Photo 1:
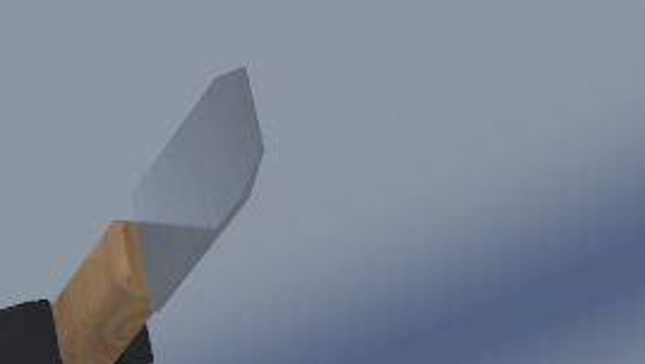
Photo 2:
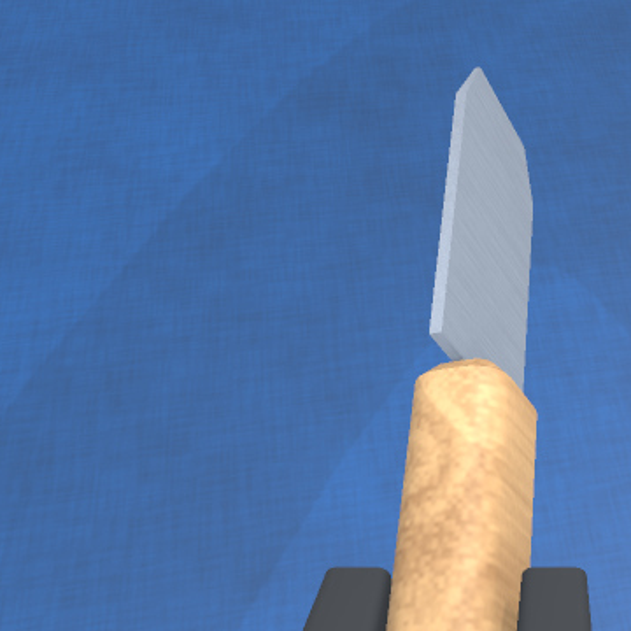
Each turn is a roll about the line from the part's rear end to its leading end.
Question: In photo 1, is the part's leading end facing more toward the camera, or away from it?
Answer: Toward
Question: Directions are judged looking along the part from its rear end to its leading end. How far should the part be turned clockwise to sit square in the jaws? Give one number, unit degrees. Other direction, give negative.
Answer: 16
